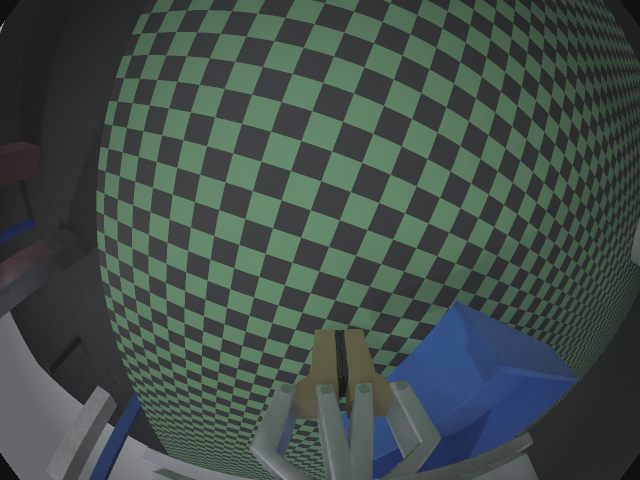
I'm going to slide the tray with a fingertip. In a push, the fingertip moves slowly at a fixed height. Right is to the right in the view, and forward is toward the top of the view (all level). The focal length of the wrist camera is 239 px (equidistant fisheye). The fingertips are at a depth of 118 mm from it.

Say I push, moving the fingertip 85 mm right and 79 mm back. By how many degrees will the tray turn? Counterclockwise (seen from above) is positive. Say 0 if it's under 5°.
0

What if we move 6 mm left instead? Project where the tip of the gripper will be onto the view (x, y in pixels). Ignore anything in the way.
(326, 341)

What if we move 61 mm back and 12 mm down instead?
(333, 386)

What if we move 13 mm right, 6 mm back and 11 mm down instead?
(359, 335)

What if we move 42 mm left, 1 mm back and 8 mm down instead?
(262, 329)
